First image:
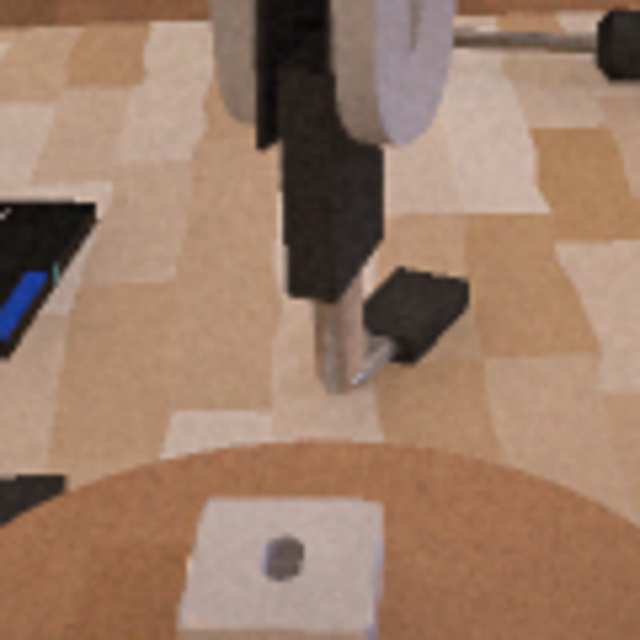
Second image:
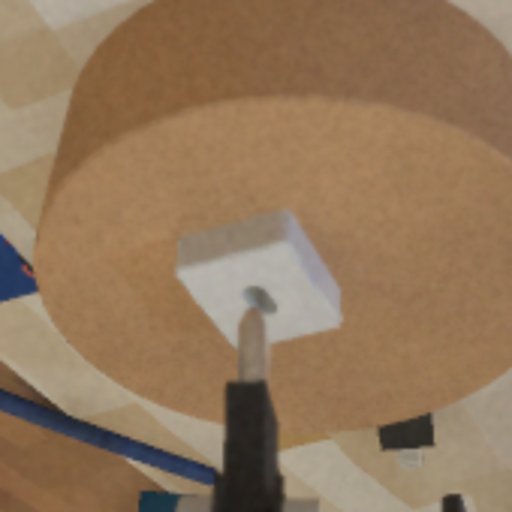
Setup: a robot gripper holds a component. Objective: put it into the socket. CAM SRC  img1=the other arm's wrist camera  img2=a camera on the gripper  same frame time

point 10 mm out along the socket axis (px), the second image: (256,361)
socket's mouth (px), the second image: (259,300)
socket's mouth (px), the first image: (282,558)
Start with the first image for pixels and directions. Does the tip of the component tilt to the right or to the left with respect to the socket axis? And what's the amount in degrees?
right, 1°
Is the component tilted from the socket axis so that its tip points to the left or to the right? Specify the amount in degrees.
right, 1°
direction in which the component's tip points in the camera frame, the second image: [-0.02, -0.72, 0.70]
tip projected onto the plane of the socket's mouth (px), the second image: (258,243)
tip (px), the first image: (341,382)
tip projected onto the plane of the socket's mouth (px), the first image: (344,491)
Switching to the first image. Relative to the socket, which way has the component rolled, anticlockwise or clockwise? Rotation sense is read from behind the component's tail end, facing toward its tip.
clockwise
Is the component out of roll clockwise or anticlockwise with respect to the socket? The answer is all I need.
clockwise
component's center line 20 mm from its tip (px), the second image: (252,467)
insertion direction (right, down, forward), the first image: [-0.06, 0.84, 0.54]
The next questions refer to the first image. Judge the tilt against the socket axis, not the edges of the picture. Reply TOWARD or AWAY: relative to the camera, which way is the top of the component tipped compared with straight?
TOWARD
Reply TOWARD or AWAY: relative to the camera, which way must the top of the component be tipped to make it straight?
AWAY
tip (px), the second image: (254,316)
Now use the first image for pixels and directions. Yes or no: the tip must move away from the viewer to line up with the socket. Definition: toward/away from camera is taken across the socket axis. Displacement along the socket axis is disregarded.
no
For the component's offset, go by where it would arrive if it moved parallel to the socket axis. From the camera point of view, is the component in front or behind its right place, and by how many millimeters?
Behind, 10.5 mm
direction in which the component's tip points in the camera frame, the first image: [-0.06, 0.79, 0.60]
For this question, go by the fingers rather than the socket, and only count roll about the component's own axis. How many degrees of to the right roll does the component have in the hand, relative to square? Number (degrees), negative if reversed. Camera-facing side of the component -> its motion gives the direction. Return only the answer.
+5
